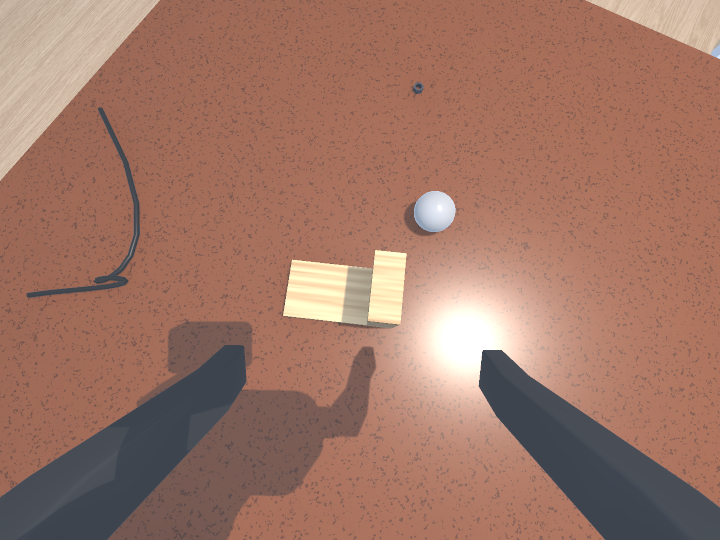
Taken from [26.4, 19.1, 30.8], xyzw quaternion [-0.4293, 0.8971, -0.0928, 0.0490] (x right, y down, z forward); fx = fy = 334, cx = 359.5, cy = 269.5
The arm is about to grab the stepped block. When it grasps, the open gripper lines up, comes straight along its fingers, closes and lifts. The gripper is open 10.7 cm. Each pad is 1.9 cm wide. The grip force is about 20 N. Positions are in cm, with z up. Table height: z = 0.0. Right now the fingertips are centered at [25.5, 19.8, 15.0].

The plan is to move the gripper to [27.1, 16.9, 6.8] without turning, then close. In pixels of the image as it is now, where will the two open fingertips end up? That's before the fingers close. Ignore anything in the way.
[306, 312] and [456, 314]

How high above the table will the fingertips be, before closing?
6.8 cm

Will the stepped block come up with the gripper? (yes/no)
yes
